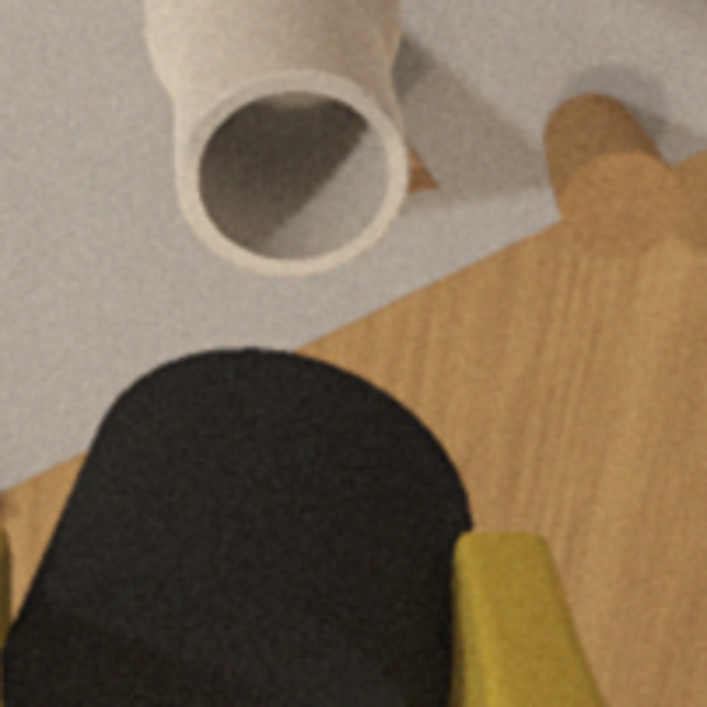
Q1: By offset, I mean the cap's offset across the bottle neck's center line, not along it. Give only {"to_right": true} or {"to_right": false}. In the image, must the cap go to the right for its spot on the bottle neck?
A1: {"to_right": true}

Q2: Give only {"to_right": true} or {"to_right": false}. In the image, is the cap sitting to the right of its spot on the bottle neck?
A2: {"to_right": false}

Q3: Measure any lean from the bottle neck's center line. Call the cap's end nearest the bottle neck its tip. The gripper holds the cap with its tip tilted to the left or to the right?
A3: The tip is tilted to the right.

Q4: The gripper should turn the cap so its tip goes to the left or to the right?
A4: So the tip goes to the left.

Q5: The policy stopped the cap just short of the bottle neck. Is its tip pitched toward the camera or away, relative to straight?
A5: Its tip is pitched toward the camera.

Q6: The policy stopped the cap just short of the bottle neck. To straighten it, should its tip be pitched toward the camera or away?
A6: Its tip should be pitched away from the camera.

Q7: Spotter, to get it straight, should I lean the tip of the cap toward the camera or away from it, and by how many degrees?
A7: Away from the camera, 2°
